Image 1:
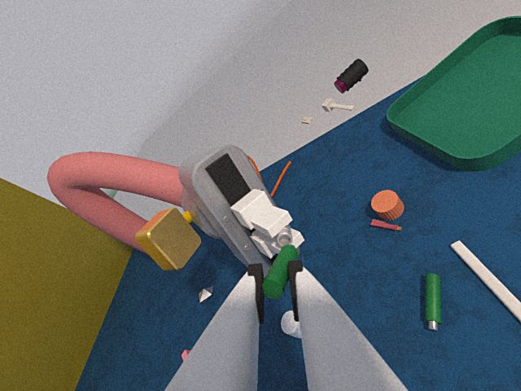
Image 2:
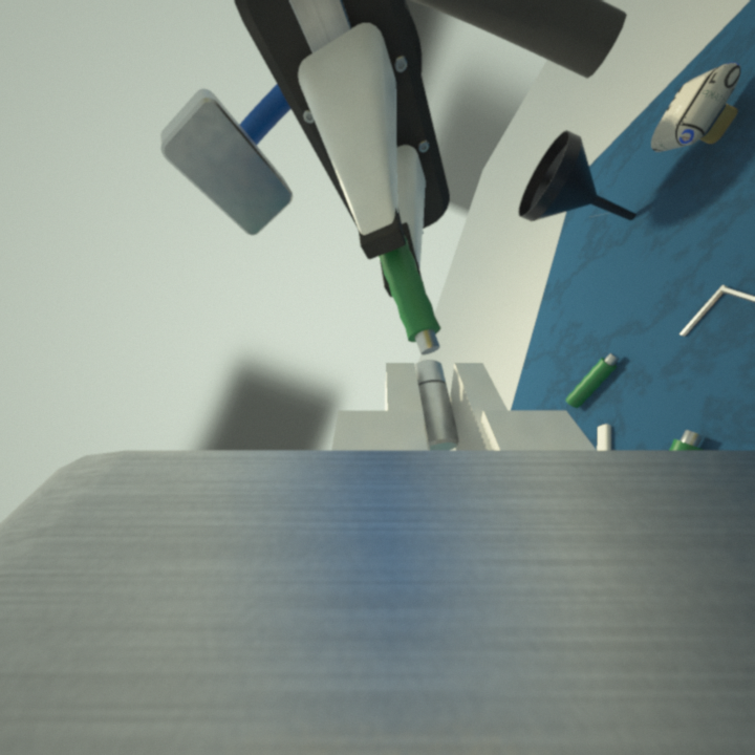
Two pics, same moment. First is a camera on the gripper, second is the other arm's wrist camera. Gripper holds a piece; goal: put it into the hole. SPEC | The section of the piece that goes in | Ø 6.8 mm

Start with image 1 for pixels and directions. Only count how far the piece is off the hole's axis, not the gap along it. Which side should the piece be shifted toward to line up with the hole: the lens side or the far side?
the lens side

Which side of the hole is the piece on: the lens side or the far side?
the far side

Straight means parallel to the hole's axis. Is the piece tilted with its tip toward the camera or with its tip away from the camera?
It's tilted 6° with its tip away from the camera.

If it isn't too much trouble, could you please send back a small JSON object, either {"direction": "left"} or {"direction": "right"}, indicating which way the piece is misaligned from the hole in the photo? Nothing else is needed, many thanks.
{"direction": "right"}

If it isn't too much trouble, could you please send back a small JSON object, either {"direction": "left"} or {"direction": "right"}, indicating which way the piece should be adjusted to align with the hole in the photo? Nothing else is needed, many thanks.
{"direction": "left"}

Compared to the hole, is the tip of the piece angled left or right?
Right.
